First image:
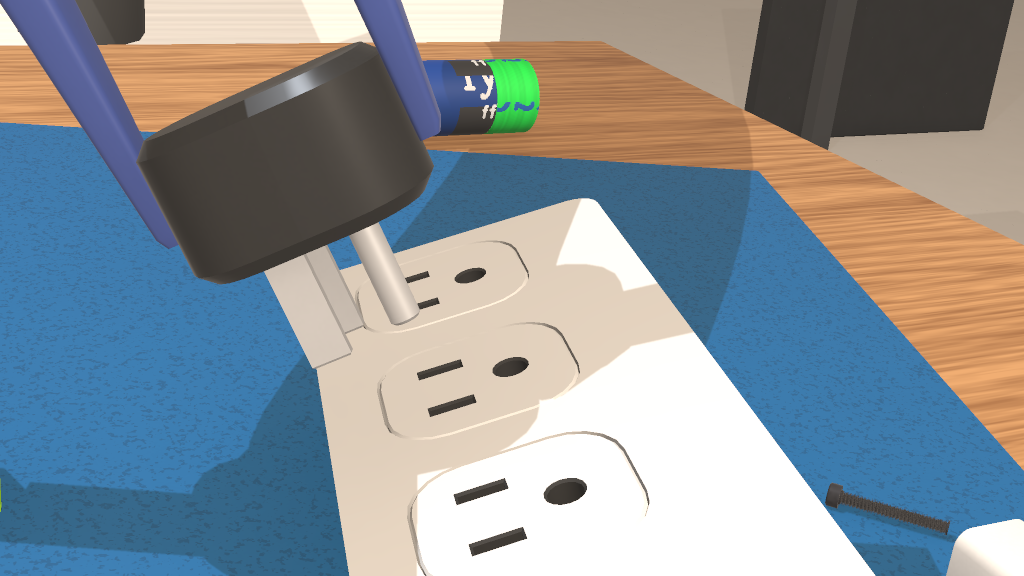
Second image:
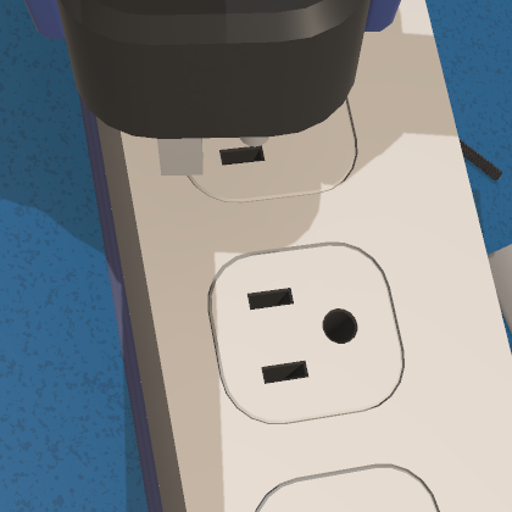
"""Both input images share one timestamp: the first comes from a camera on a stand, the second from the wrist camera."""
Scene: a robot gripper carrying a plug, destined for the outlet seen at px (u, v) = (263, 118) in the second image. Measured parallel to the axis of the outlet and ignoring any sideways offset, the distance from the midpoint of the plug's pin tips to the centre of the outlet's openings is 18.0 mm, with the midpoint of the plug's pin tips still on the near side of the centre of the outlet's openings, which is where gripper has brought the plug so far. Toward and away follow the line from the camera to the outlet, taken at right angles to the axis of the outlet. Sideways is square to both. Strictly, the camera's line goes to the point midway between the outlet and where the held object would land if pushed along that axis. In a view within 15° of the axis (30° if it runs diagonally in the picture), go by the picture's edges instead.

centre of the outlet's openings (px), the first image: [476, 377]
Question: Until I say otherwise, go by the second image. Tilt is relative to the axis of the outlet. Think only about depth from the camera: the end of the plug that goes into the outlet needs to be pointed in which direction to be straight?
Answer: Away from the camera
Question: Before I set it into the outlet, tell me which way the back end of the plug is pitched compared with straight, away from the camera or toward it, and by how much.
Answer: Away from the camera by 5°
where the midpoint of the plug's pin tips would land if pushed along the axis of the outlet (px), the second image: [198, 181]
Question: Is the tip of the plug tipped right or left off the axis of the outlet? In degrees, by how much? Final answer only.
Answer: 13 degrees right
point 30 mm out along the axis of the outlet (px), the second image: [308, 26]
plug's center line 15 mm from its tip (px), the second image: [214, 73]
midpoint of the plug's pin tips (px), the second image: [215, 136]
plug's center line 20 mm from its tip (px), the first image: [313, 214]
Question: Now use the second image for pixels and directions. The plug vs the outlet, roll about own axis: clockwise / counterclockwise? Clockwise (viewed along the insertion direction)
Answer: clockwise
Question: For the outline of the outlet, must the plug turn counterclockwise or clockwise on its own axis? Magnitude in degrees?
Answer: 10 degrees counterclockwise
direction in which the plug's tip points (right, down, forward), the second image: [0.03, 0.38, 0.93]
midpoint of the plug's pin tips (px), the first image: [371, 333]
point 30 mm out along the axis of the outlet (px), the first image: [428, 212]
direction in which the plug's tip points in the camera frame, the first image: [0.40, 0.88, 0.25]
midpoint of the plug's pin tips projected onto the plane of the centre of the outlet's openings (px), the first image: [403, 433]
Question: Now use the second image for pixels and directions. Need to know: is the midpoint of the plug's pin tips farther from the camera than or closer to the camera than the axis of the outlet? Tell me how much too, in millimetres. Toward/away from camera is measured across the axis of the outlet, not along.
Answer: 15.9 mm closer
